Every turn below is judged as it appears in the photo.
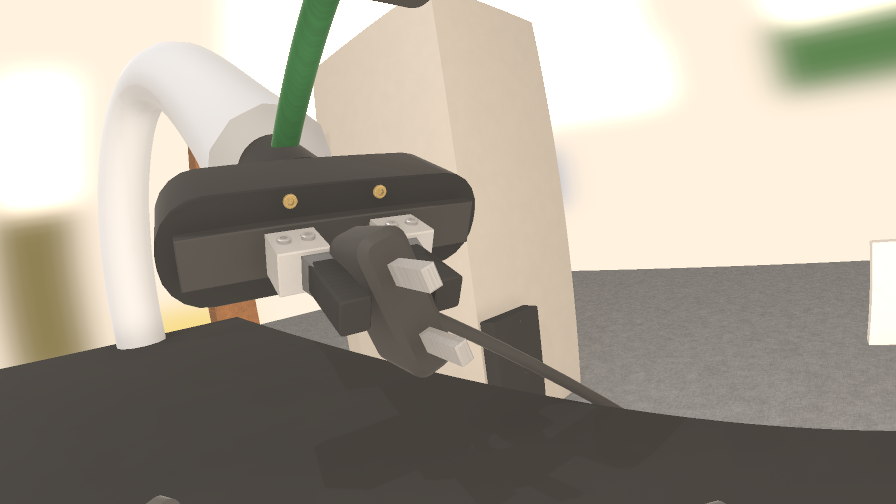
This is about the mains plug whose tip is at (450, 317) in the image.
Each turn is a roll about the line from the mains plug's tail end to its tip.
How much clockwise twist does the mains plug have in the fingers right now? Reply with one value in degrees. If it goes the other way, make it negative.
-19
